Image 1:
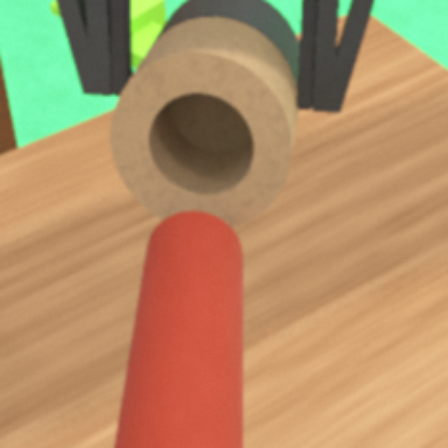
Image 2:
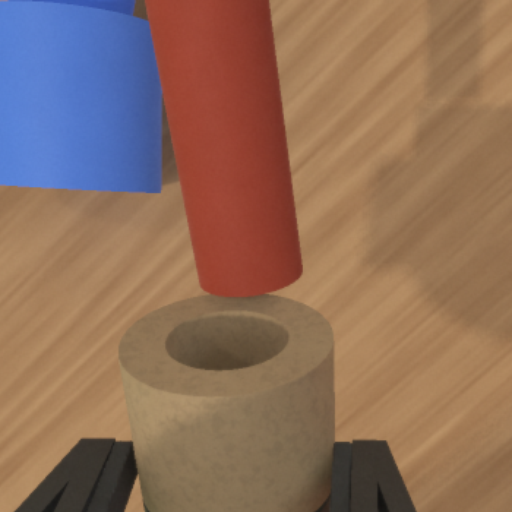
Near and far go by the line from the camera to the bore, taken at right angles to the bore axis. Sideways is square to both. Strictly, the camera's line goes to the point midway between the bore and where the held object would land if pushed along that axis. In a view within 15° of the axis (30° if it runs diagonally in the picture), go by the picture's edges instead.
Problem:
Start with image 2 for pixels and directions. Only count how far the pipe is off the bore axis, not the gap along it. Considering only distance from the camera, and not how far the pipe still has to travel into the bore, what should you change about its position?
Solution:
Move it closer to the camera
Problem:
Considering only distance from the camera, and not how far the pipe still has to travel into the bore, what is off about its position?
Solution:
It is too far from the camera
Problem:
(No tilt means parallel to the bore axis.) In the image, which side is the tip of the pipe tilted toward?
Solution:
Right
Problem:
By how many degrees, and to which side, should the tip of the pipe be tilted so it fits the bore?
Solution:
5° to the left
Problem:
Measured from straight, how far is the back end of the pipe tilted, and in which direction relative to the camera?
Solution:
3°, away from the camera
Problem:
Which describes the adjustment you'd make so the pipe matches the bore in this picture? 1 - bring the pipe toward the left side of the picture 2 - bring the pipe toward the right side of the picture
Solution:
1
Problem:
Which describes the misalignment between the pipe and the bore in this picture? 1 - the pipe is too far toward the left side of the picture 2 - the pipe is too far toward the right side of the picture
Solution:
2
